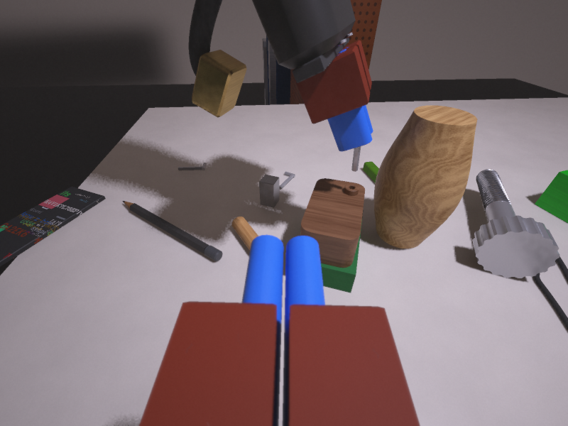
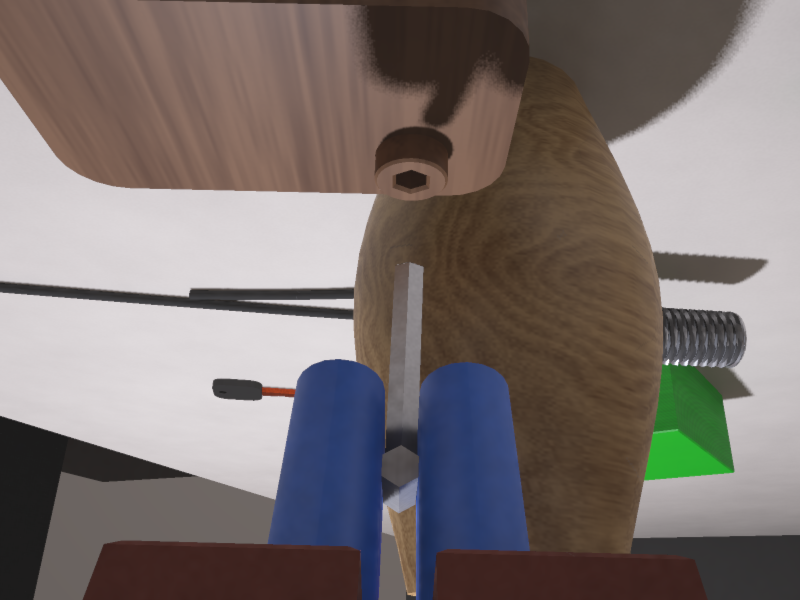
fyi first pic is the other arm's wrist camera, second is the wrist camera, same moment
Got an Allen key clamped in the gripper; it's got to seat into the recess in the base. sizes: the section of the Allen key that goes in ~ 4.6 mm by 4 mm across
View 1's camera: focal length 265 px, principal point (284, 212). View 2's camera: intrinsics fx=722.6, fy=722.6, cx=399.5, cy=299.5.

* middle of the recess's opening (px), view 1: (351, 187)
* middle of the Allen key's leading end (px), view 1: (354, 170)
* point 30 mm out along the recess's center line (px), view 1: (359, 152)
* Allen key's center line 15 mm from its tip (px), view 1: (356, 152)
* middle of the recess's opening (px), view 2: (411, 182)
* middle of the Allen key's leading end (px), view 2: (409, 268)
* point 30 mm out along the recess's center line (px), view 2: (406, 368)
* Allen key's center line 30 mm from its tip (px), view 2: (400, 477)
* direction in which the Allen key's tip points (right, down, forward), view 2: [0.04, -0.88, 0.47]
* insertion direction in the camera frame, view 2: [0.02, -0.91, 0.41]
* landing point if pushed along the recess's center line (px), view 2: (411, 180)
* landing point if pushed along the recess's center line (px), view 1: (351, 186)

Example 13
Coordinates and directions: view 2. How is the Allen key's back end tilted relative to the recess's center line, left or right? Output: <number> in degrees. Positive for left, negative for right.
1

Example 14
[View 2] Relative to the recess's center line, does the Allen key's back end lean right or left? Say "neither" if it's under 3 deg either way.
neither

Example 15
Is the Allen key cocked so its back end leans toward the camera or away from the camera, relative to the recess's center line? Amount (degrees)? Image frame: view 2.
toward, 4 deg

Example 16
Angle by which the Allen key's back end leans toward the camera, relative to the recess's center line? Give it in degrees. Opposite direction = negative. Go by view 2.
4
